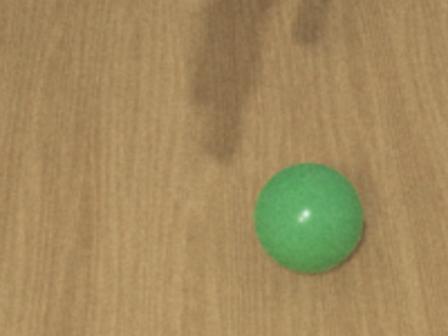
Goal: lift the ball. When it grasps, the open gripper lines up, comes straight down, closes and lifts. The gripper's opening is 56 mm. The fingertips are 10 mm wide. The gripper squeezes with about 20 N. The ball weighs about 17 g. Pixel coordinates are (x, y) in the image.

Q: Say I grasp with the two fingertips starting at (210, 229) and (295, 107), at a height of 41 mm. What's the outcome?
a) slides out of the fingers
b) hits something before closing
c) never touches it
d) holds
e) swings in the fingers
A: c
